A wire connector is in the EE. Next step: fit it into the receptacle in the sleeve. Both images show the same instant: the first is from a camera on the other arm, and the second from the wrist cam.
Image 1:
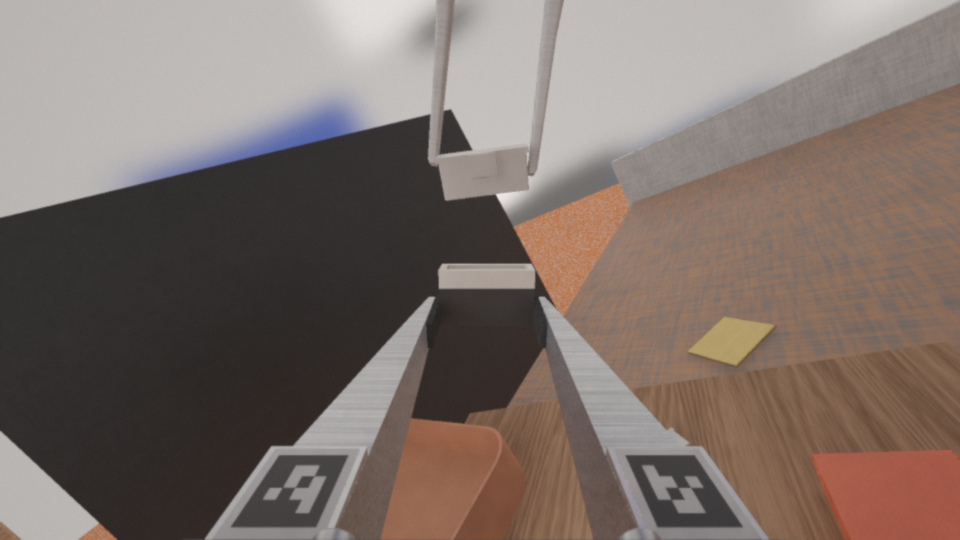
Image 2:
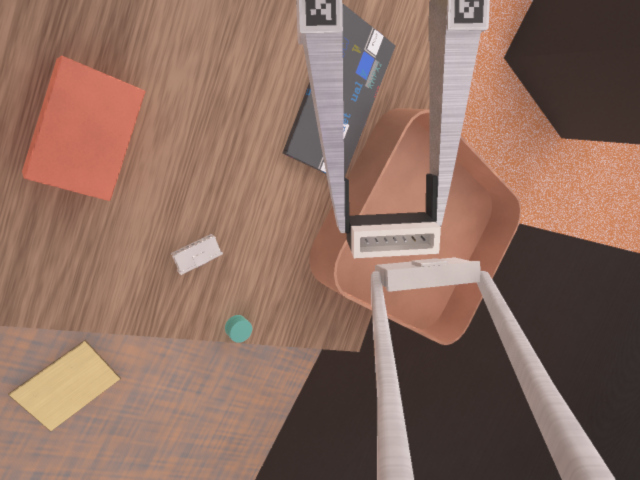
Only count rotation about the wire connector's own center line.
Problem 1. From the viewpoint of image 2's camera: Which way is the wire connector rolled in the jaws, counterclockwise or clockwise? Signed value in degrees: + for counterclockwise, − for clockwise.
3
